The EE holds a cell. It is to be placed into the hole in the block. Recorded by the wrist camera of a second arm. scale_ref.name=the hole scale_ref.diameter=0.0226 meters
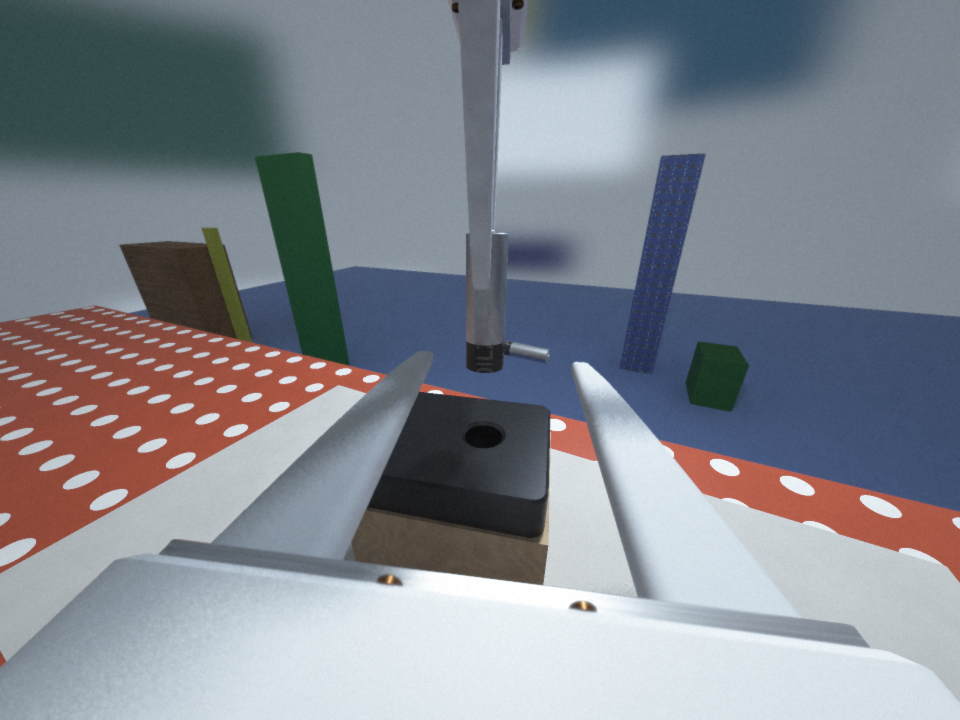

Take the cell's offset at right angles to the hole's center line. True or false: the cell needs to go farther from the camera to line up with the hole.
False
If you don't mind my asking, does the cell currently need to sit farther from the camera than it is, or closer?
closer
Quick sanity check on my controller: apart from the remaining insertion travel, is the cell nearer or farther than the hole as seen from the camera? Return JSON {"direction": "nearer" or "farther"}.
{"direction": "farther"}
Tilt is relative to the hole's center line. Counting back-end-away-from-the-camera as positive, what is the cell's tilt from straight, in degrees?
5 degrees
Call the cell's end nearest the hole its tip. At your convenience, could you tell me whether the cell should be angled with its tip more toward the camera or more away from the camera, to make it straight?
Away
